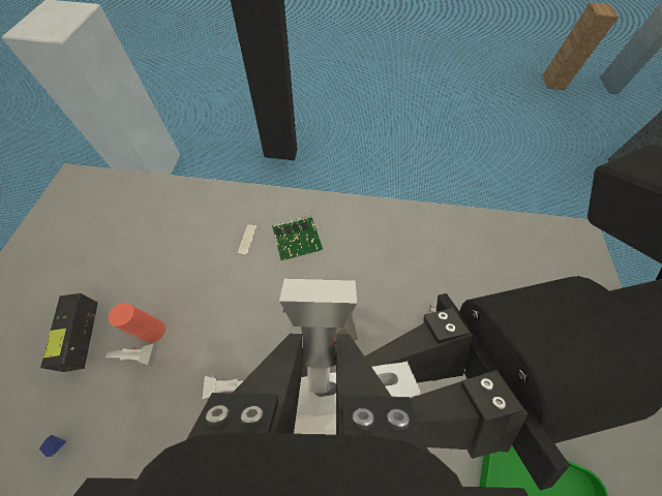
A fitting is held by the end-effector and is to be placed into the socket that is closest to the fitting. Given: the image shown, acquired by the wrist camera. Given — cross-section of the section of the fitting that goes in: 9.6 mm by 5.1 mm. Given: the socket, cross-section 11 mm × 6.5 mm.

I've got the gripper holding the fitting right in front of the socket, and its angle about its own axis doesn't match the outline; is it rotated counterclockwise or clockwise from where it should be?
It's rotated 11° clockwise from where it should be.
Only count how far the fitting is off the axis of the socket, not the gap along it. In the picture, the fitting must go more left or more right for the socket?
More right
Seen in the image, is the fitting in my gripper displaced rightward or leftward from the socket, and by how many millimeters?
Leftward, 3 mm
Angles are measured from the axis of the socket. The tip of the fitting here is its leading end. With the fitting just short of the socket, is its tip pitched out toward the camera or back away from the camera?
Out toward the camera
